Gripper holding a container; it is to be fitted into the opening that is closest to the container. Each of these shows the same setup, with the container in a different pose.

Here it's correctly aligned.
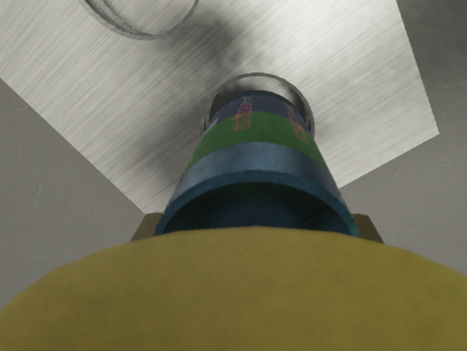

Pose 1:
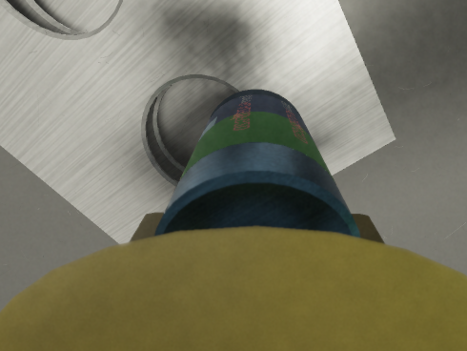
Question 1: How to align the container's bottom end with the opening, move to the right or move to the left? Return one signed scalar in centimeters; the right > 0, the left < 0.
-2.99

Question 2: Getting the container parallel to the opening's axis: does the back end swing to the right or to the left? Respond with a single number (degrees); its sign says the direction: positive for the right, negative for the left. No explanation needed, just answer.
-1
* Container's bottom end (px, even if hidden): (255, 142)
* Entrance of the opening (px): (202, 142)
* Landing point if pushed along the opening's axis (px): (255, 142)
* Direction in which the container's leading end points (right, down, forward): [0.00, -0.57, 0.82]
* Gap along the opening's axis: 0.05 cm

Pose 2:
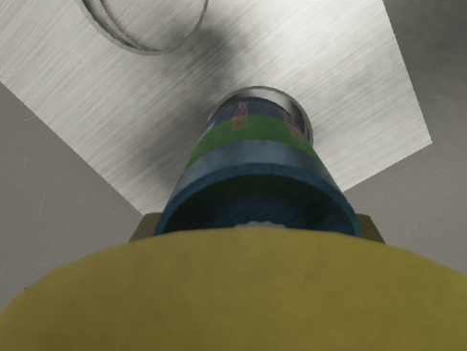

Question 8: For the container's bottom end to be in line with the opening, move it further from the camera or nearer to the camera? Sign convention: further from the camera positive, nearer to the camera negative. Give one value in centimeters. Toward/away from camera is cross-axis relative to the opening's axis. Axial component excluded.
0.34

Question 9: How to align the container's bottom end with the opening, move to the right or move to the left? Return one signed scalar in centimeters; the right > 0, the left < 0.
0.40

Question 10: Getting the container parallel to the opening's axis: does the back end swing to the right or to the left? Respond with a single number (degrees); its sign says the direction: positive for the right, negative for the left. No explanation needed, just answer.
-1
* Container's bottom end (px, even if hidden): (251, 149)
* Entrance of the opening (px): (258, 146)
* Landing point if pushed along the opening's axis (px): (252, 140)
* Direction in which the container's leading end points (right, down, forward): [-0.03, -0.52, 0.85]
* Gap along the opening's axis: 1.70 cm

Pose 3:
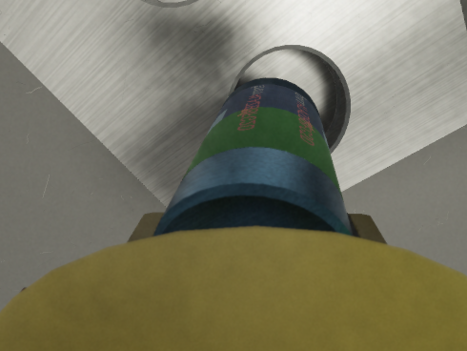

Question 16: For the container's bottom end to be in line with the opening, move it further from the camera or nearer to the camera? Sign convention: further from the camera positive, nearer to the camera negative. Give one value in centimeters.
-0.41

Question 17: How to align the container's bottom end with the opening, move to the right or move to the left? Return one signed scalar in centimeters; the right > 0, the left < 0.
1.24

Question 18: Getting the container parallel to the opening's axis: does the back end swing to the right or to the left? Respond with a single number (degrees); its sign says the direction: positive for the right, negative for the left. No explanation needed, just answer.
5
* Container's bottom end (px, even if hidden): (268, 132)
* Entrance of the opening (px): (287, 117)
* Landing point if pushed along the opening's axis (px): (268, 129)
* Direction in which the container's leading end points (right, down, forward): [0.08, -0.63, 0.78]
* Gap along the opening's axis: 0.63 cm

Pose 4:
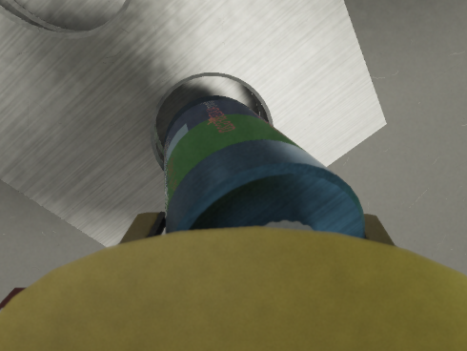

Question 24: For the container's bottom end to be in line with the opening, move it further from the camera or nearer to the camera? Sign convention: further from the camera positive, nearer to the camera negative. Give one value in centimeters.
-0.40

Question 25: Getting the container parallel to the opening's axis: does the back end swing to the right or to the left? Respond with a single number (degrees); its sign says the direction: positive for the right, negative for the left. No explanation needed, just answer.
-3
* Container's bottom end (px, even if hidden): (216, 149)
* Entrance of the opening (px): (215, 140)
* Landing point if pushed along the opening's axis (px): (215, 147)
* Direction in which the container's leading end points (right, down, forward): [-0.27, -0.51, 0.82]
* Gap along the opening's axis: 0.28 cm

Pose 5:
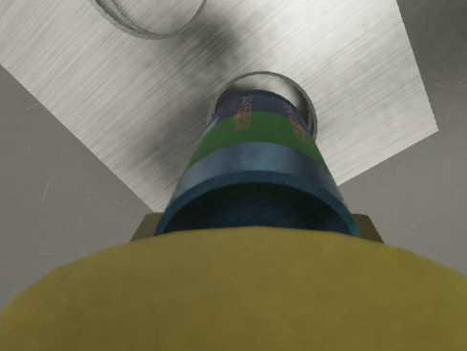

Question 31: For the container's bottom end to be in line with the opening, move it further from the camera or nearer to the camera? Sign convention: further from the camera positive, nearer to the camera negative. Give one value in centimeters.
0.01

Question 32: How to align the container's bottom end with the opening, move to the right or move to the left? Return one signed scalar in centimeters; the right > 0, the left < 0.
0.30

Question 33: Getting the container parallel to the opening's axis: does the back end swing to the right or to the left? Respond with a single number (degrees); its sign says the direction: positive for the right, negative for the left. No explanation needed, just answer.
0
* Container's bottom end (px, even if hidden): (256, 143)
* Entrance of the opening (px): (261, 133)
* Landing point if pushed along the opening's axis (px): (257, 133)
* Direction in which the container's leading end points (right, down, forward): [0.01, -0.56, 0.83]
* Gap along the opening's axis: 1.96 cm

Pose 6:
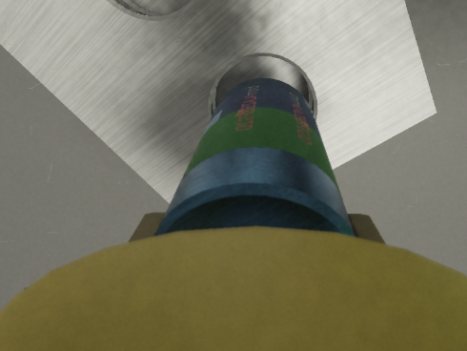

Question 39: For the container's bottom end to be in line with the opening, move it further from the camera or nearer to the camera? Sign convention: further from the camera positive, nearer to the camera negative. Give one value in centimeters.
-0.02

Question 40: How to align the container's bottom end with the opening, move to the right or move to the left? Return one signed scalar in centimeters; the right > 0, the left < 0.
0.00

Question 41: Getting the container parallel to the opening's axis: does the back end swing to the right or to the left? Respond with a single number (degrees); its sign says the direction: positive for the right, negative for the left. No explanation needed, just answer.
2
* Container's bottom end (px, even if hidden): (263, 133)
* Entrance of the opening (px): (262, 115)
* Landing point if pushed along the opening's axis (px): (262, 115)
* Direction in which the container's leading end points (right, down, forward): [0.05, -0.63, 0.78]
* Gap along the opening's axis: 2.94 cm
